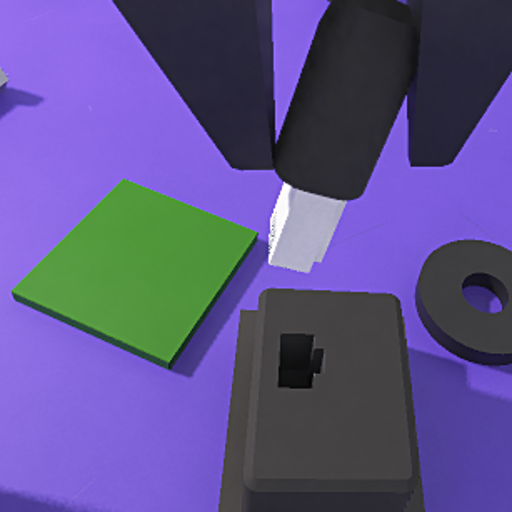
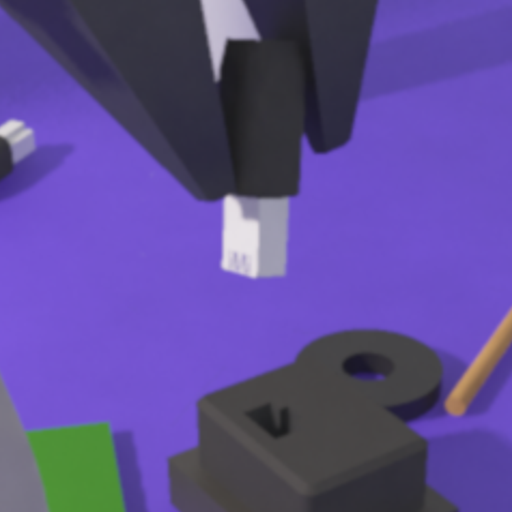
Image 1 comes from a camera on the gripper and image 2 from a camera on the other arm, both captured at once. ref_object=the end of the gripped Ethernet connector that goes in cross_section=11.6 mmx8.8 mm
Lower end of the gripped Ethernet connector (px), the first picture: (288, 247)
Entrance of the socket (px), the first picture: (296, 360)
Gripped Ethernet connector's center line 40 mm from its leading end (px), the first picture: (374, 26)
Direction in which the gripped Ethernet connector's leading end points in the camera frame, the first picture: [-0.35, 0.84, 0.41]
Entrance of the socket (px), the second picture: (272, 420)
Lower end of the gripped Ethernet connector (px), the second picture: (253, 272)
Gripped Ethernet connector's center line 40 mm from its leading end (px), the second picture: (262, 58)
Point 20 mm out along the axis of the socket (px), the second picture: (271, 338)
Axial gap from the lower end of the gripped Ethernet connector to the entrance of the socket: 36.2 mm
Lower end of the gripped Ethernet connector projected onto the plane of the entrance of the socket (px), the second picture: (256, 427)
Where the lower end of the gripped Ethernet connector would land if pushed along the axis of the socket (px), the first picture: (276, 360)

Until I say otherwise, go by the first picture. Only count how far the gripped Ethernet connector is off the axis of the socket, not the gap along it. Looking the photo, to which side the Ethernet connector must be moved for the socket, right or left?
Right

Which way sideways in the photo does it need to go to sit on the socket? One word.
right

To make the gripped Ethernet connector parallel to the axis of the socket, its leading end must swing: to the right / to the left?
Right

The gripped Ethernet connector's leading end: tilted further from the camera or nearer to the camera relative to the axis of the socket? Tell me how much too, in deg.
Nearer, 15°

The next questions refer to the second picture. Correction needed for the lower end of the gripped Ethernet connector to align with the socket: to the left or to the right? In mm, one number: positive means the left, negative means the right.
-3.4

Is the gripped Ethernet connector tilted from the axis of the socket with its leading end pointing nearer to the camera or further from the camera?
Nearer

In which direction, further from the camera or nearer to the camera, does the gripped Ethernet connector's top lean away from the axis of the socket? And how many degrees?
Further, 19°
